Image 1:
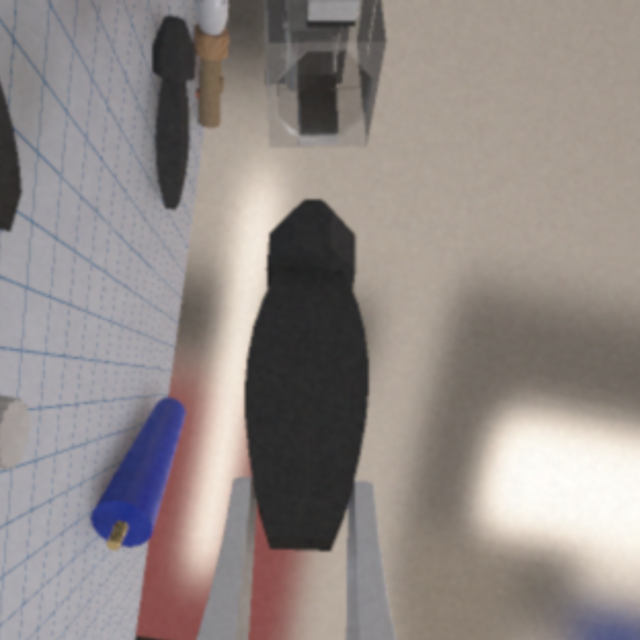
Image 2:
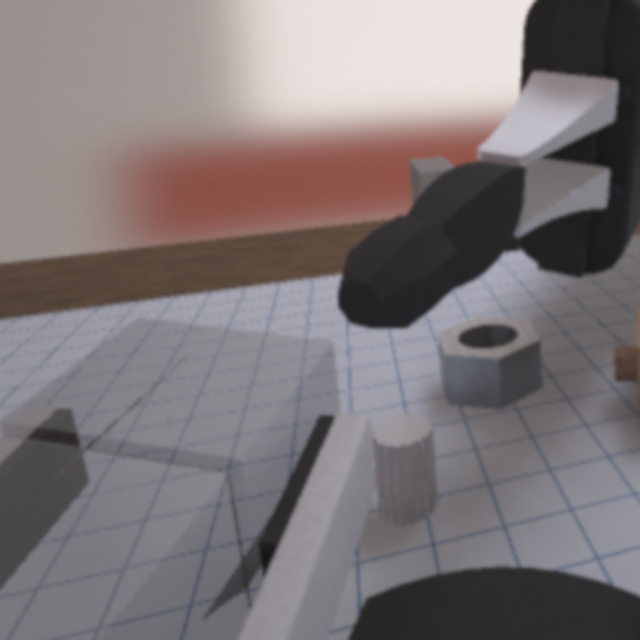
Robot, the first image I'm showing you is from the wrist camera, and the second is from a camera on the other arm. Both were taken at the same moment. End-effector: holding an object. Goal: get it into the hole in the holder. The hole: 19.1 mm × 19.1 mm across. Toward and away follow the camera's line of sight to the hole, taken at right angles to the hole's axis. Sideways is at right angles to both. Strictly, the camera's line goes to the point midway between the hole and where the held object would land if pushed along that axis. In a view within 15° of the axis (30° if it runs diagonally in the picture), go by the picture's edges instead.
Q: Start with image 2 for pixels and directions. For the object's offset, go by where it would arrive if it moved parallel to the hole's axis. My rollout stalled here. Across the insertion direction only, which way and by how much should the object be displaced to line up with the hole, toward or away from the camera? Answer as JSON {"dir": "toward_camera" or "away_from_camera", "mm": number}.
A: {"dir": "toward_camera", "mm": 3.0}

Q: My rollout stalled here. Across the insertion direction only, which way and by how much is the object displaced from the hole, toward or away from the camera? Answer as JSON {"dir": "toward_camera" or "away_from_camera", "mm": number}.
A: {"dir": "away_from_camera", "mm": 3.0}

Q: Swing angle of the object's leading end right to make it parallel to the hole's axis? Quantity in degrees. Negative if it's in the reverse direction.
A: 9.9

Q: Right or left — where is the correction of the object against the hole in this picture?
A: Left

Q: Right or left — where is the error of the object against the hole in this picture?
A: Right
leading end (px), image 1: (312, 215)
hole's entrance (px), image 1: (322, 99)
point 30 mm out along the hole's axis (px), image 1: (330, 214)
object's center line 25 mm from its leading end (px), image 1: (309, 311)
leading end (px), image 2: (359, 303)
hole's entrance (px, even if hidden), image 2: (246, 418)
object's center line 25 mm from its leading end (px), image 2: (432, 247)
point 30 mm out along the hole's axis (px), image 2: (359, 283)
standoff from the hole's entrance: 30.0 mm
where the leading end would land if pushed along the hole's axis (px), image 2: (247, 443)
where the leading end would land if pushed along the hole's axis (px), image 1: (305, 101)

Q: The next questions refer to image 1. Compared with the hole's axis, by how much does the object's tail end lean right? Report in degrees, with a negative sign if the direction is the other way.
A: -3.8

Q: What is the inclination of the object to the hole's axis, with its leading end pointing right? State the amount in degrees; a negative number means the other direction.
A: 3.8
